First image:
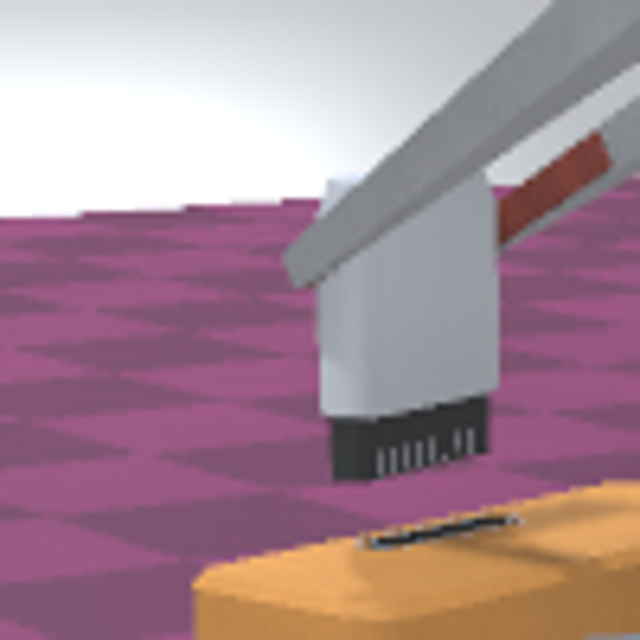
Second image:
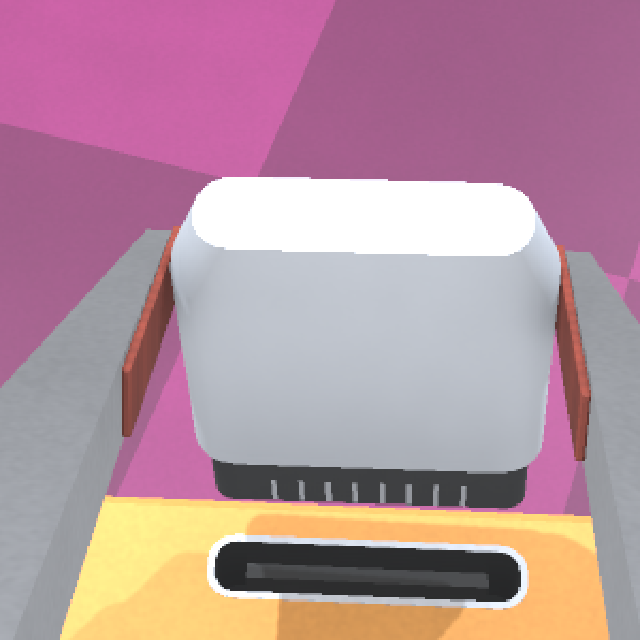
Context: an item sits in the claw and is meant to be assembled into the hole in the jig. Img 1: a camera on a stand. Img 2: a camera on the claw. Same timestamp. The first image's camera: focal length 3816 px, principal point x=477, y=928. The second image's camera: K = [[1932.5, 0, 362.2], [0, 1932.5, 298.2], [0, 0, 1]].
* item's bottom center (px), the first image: x=412, y=466
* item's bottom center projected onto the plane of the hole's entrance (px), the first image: x=412, y=527
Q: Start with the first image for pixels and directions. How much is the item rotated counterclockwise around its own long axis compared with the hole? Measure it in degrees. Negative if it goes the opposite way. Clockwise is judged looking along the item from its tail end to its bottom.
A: -0.7
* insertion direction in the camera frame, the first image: [-0.01, 0.96, 0.29]
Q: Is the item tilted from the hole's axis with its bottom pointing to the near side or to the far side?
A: far side
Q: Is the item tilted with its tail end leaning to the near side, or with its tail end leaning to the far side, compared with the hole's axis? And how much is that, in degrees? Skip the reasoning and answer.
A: near side, 1.5 degrees
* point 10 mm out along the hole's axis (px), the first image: x=441, y=459
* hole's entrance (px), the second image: x=367, y=571
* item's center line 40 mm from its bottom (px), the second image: x=363, y=218
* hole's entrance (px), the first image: x=441, y=531
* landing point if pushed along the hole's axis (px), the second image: x=368, y=526
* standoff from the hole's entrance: 8.5 mm
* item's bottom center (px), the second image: x=370, y=481
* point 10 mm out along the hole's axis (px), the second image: x=369, y=520
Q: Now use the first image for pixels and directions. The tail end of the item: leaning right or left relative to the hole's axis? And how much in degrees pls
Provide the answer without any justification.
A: left, 1.3 degrees
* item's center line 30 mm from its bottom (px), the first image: x=407, y=247
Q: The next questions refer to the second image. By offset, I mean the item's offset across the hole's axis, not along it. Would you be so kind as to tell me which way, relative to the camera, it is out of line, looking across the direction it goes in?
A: Away from the camera
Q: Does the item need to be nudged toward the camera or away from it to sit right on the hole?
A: Toward it
